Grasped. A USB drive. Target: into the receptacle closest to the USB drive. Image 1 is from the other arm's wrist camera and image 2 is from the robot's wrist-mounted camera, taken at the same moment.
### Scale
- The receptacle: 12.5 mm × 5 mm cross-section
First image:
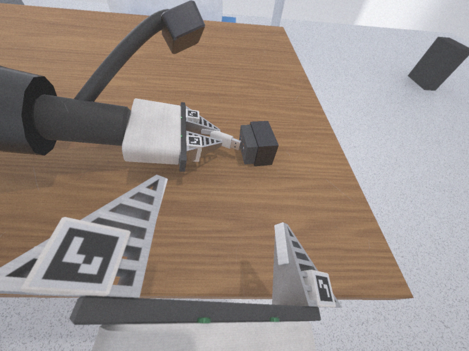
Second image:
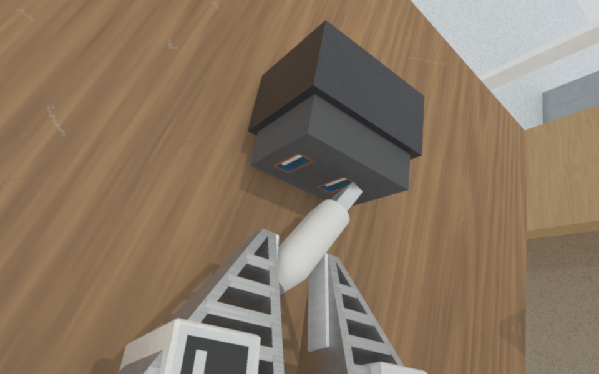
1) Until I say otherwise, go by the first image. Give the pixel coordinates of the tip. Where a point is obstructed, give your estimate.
(240, 145)
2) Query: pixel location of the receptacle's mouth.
(243, 148)
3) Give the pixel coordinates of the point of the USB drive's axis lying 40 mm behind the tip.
(211, 135)
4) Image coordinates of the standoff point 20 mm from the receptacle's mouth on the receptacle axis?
(228, 149)
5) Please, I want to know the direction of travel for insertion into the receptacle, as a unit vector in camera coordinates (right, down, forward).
[0.98, -0.09, 0.15]
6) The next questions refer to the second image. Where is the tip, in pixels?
(347, 194)
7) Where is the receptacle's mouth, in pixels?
(336, 185)
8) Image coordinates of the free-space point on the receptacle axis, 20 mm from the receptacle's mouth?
(328, 242)
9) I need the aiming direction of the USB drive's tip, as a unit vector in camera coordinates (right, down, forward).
[0.55, -0.55, 0.63]
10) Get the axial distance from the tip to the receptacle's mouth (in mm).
4.8 mm
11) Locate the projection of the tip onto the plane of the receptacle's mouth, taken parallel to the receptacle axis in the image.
(349, 180)
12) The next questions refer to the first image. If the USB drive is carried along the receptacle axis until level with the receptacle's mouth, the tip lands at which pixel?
(243, 145)
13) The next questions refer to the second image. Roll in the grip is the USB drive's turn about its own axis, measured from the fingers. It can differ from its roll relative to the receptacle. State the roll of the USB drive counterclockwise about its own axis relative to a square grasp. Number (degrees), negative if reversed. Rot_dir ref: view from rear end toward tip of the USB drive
+13
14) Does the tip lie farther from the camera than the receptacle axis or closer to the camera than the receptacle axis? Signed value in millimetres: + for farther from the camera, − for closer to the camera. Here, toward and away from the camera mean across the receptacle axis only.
-4.6
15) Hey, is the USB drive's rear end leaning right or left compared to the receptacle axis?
left
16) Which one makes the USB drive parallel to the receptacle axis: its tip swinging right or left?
left
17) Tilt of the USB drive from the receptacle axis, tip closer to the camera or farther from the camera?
farther
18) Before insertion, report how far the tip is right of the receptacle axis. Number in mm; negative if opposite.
+3.9
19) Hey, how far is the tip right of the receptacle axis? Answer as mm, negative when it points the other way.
+3.9
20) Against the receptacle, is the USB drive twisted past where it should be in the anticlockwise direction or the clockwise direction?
anticlockwise
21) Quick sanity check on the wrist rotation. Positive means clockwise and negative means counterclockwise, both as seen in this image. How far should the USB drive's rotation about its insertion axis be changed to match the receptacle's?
13°
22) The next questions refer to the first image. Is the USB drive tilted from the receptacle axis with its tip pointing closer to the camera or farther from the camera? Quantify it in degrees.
closer, 23°
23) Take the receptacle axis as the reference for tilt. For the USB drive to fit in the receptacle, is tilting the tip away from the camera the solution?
Yes
